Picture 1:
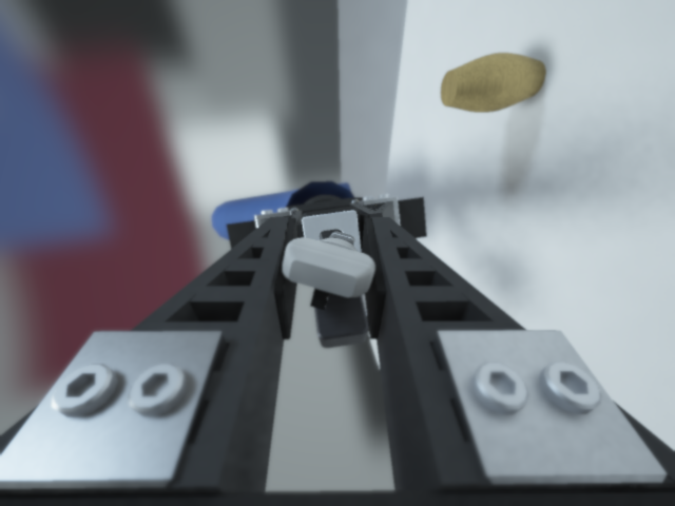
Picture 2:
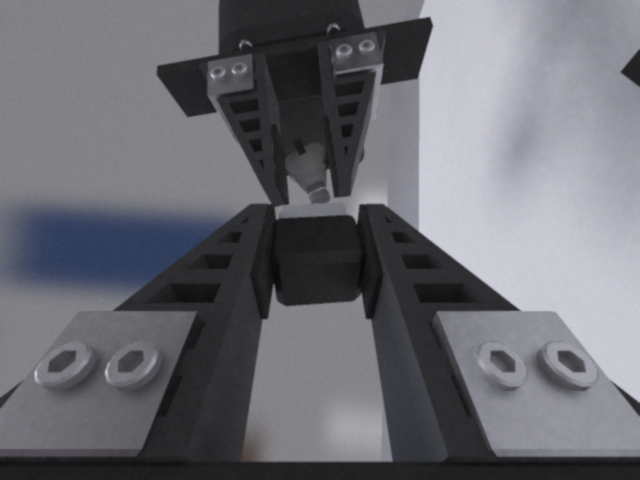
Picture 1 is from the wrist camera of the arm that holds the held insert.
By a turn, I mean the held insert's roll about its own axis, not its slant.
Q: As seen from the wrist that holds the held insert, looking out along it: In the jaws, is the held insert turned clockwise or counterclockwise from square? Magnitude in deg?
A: 14 degrees clockwise
